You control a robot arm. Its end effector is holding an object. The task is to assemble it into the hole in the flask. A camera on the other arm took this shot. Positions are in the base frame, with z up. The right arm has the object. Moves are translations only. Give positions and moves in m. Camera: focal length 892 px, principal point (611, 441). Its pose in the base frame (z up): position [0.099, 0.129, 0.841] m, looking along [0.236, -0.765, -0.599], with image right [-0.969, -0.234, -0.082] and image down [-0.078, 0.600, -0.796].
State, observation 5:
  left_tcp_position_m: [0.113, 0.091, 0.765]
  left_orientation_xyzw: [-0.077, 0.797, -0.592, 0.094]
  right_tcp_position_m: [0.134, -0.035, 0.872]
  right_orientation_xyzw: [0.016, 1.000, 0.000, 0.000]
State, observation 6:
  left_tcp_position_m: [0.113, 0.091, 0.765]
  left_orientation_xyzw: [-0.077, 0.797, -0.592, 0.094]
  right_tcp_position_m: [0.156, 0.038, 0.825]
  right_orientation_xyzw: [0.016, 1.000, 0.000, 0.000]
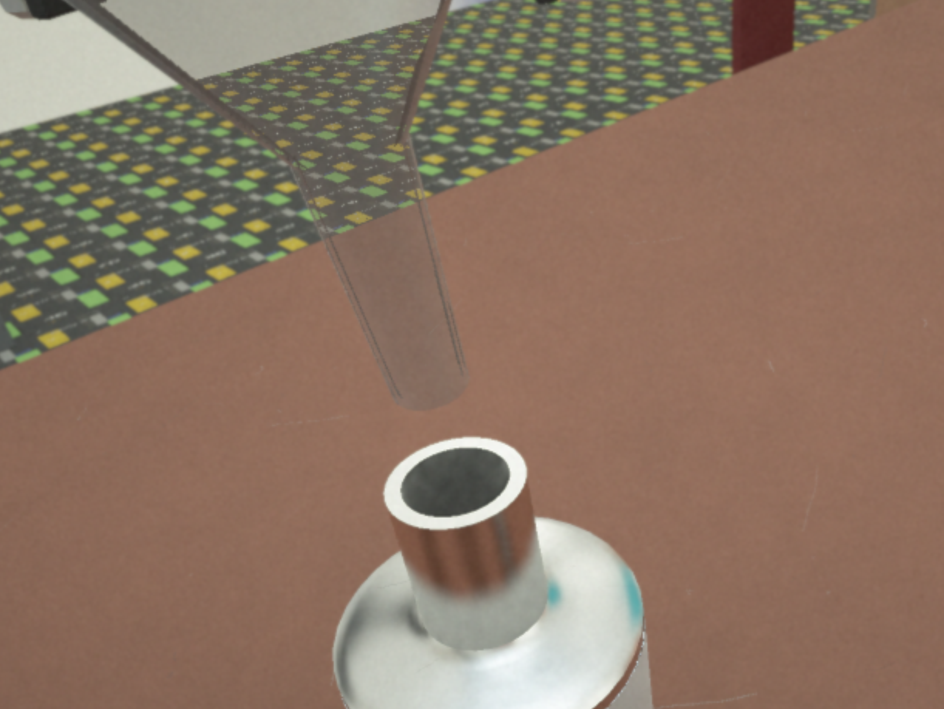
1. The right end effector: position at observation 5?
[0.134, -0.035, 0.872]
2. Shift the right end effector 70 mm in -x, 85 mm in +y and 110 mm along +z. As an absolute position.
[0.086, 0.123, 0.935]
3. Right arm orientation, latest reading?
[0.016, 1.000, 0.000, 0.000]
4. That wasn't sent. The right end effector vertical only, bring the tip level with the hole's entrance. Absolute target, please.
[0.156, 0.038, 0.808]
